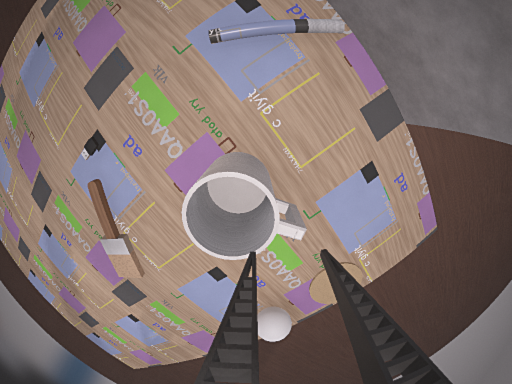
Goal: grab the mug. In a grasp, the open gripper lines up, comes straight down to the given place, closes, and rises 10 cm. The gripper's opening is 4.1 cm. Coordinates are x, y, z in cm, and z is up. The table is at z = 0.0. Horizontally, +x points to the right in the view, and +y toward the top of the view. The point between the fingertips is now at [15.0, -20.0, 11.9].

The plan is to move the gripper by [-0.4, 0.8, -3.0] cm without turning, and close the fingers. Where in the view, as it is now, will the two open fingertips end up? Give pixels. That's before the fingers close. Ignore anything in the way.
[250, 220] and [306, 220]

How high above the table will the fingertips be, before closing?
8.8 cm

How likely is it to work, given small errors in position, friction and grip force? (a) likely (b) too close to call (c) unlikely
c

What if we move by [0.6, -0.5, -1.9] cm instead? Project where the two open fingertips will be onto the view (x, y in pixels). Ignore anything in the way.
[264, 244] and [320, 243]

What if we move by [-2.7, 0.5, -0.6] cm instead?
[213, 241] and [278, 241]

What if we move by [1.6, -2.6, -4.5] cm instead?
[274, 248] and [319, 246]

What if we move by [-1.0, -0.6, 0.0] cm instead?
[240, 262] and [304, 261]

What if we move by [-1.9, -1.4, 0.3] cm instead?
[226, 273] and [290, 273]

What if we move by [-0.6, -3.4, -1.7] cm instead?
[247, 275] and [300, 274]

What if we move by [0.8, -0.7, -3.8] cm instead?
[266, 233] and [316, 232]

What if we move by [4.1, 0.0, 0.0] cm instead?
[320, 252] and [374, 247]
